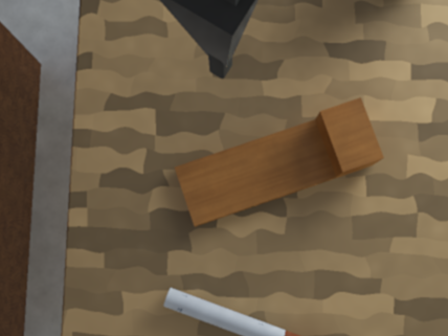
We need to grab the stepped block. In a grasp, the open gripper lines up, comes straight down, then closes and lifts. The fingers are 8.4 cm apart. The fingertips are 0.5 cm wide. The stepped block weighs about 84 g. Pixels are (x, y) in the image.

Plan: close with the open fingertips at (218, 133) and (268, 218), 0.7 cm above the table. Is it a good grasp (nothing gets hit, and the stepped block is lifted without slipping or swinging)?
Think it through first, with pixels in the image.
Way in: clear.
The fingers overlap it by 0.4 cm from their tips.
Width at the pads: 5.4 cm
Once gripped, the pads press on it about 10° from head-on.
Weight: about 84 g
Center of mass: (299, 156), 5.0 cm horizontally from the middle of where it's gripped
The pads can hold that.
Answer: Yes.
